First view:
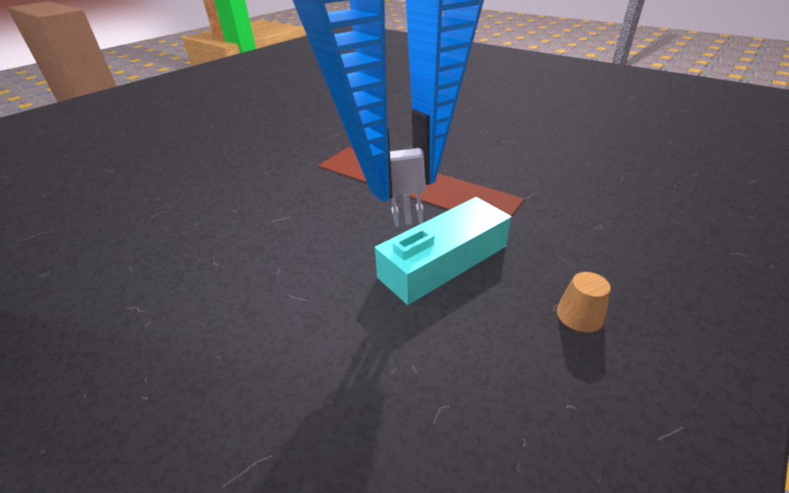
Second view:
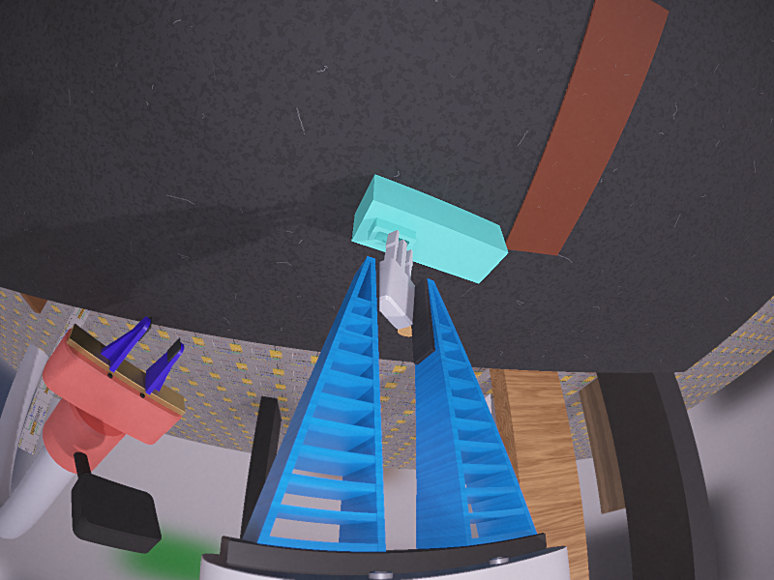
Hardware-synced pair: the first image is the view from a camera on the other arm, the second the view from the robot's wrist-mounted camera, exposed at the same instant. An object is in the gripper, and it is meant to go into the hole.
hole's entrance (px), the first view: [413, 238]
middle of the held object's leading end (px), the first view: [408, 222]
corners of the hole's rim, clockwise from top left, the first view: [397, 242], [422, 230], [429, 235], [404, 247]
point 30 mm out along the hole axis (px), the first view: [413, 190]
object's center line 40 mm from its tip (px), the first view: [401, 156]
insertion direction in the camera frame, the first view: [0.03, 0.78, 0.63]
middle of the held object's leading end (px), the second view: [400, 242]
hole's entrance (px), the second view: [392, 240]
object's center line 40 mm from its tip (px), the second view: [393, 311]
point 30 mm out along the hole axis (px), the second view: [392, 287]
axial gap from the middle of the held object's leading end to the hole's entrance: 7.0 mm
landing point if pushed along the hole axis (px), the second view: [400, 232]
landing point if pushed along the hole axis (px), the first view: [408, 232]

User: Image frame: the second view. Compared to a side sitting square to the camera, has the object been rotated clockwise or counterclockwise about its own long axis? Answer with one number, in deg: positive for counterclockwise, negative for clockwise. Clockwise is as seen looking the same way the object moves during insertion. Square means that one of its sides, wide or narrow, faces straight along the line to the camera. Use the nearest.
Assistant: 34

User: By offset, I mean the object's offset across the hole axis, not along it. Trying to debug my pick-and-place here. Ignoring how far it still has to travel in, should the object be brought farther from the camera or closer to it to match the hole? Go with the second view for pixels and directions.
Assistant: Farther

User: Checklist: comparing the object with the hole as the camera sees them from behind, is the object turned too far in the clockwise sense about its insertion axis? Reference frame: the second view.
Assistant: Yes

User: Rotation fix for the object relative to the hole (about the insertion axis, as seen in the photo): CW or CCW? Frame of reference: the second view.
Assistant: CCW

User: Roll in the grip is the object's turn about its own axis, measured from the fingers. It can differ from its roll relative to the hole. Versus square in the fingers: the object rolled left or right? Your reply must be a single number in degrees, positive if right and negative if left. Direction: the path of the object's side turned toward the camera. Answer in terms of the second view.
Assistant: 31

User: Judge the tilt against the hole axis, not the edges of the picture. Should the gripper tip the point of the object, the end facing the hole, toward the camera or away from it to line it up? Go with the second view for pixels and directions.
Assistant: Toward the camera

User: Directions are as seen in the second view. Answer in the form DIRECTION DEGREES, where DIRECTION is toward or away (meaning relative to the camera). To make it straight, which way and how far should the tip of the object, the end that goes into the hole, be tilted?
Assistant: toward 2

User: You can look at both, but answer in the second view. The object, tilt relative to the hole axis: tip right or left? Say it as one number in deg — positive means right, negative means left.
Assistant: 5

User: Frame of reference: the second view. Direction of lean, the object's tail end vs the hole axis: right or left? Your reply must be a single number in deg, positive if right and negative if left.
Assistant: -5

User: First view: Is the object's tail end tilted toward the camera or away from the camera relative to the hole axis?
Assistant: toward

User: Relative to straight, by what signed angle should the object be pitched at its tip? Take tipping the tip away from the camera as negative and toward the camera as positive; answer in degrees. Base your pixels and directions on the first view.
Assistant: +4°

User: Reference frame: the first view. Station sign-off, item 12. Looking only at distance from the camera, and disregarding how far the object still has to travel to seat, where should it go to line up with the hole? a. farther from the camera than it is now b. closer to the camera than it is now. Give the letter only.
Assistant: b
